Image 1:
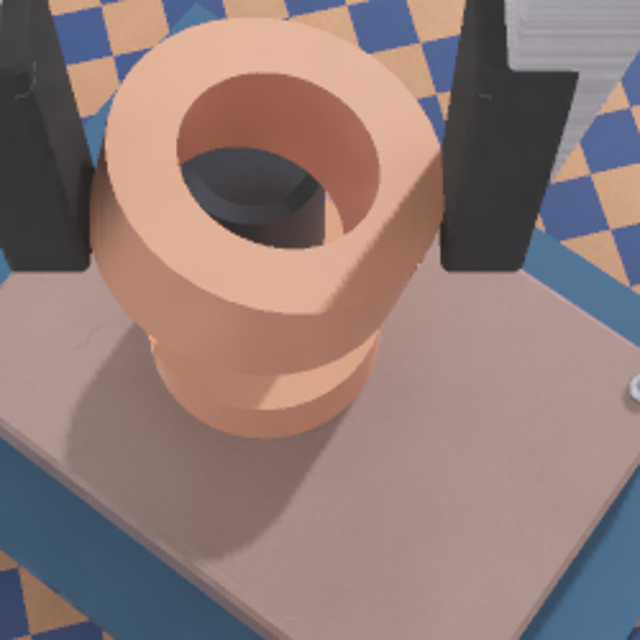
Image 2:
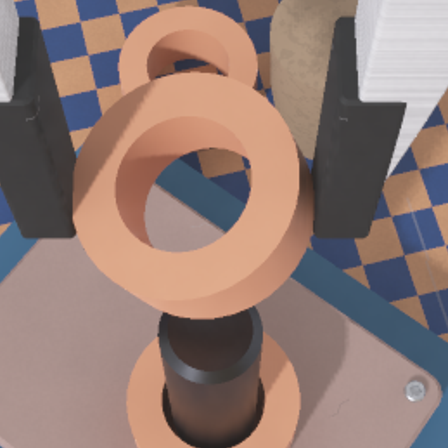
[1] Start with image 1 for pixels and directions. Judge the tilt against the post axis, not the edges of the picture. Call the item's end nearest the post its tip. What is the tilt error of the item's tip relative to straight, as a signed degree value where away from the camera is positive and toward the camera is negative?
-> -6°
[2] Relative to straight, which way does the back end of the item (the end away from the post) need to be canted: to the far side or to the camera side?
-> Camera side
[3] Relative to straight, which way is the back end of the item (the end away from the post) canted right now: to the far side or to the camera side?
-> Far side
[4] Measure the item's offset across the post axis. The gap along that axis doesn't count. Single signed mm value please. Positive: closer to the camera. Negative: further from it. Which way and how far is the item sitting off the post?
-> 15
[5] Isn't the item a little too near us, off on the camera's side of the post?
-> Yes
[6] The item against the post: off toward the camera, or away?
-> toward the camera
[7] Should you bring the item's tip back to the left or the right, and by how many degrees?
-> The right, 15°
